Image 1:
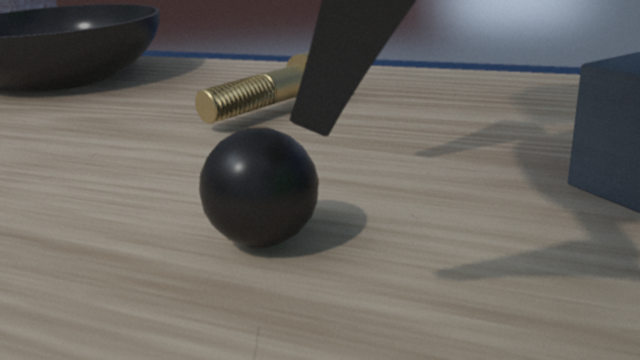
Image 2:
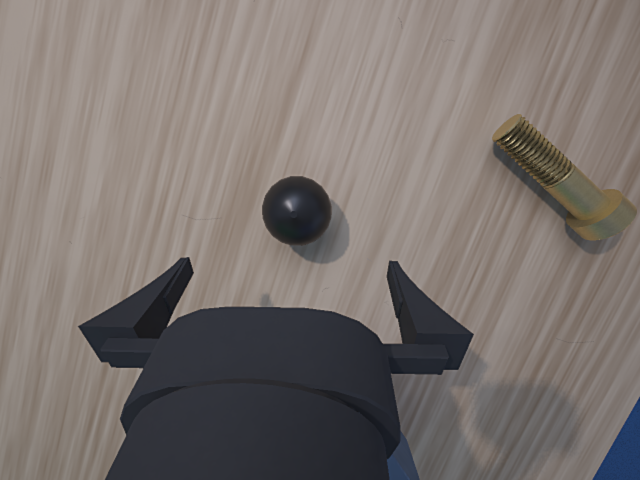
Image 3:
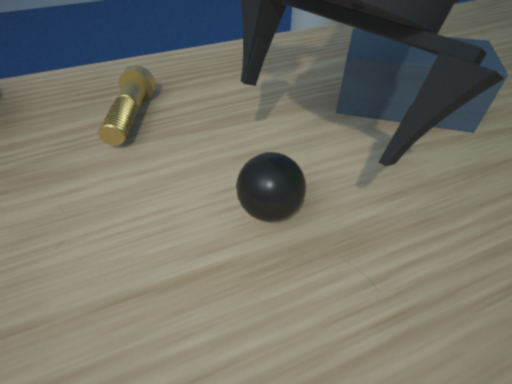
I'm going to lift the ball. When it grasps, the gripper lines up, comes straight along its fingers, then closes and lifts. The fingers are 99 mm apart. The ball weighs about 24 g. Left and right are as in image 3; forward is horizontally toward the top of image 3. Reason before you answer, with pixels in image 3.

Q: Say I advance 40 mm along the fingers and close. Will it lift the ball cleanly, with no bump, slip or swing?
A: Open fingertips: (232, 141) and (344, 227)
Their height above the table: 24 mm
Way in: clear.
The fingers overlap it by 15 mm from their tips.
Width at the pads: 40 mm
Once gripped, the pads press on it about 20° from head-on.
Weight: about 24 g
Center of mass: (271, 187)
The pads can hold that.
Answer: Yes.
